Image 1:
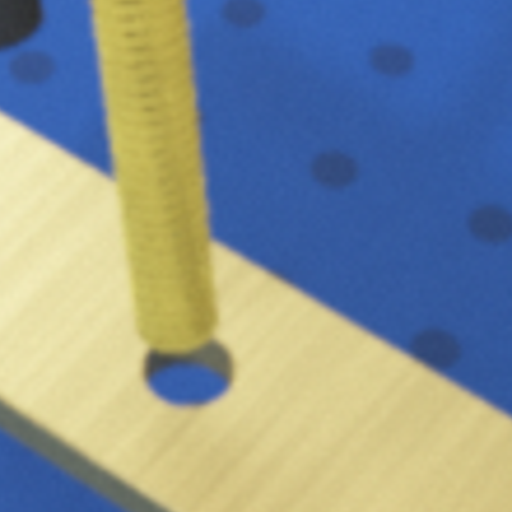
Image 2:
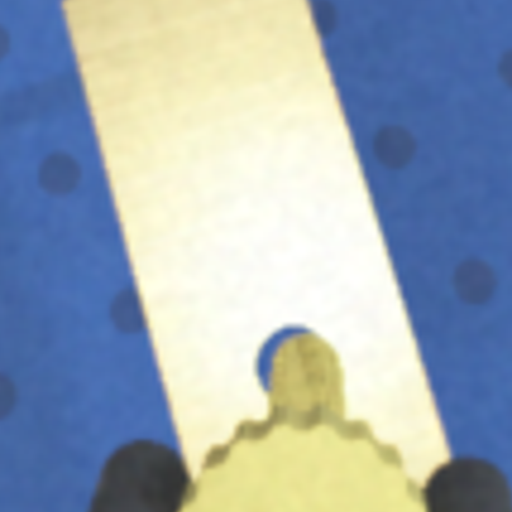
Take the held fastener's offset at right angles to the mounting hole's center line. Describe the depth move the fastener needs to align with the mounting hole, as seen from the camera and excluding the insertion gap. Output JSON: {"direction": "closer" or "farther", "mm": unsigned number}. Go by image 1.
{"direction": "farther", "mm": 1}
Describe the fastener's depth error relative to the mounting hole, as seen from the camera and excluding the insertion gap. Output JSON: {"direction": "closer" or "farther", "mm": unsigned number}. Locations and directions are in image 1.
{"direction": "closer", "mm": 1}
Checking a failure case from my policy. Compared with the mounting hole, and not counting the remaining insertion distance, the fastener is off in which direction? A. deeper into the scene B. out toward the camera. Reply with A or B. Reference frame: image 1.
B
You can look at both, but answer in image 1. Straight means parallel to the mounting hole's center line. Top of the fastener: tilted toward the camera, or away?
Away
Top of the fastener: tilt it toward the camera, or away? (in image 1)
Toward
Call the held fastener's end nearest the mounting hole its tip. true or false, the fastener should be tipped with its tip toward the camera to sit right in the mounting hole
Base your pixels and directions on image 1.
false
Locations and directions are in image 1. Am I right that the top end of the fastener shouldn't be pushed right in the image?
No
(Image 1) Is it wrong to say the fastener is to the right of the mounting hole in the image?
Yes
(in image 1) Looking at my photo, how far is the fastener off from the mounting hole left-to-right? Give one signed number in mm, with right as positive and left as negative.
-2 mm
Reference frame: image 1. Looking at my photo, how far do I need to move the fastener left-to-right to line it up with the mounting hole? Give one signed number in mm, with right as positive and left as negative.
+2 mm
